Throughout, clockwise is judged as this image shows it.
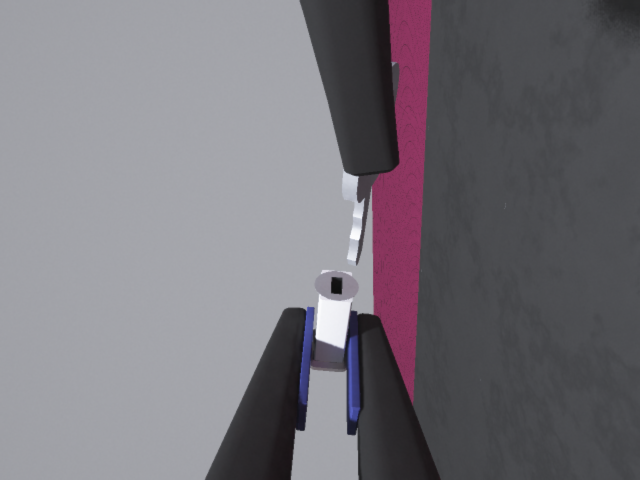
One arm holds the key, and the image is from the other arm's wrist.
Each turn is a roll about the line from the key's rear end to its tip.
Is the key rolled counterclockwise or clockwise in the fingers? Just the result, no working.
clockwise
